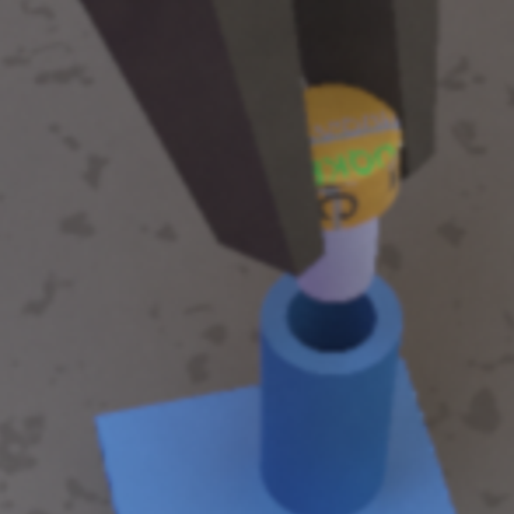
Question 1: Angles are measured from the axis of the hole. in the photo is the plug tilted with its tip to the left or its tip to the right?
right
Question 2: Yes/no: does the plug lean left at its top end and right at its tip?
yes
